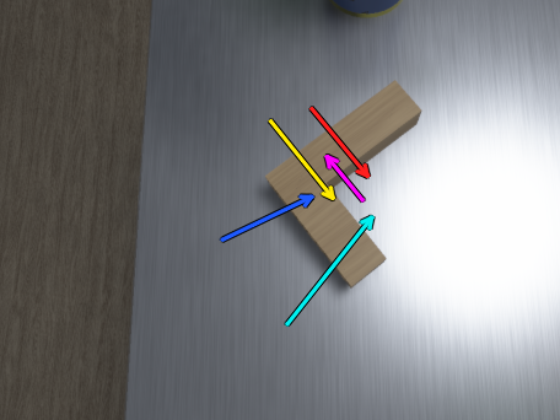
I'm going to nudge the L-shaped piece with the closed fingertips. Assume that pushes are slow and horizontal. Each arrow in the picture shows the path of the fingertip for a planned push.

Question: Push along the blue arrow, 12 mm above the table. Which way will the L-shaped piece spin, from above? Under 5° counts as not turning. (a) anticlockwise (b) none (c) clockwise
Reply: b
